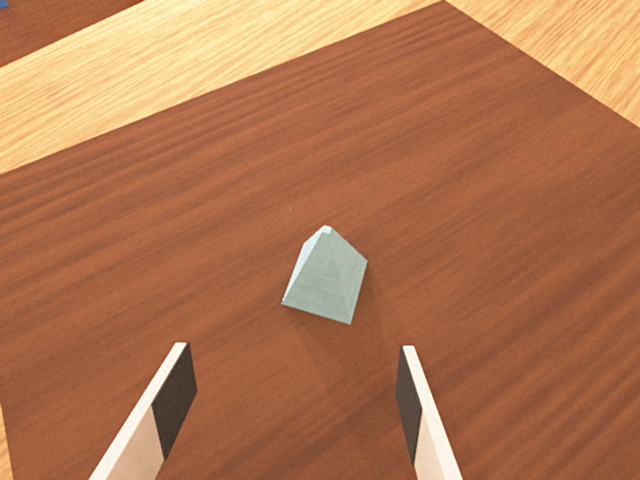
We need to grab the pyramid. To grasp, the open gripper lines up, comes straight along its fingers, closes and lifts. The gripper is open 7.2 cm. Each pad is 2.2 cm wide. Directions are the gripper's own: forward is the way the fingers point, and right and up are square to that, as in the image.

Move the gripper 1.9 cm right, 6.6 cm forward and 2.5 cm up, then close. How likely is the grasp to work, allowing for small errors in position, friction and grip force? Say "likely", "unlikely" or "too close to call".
too close to call
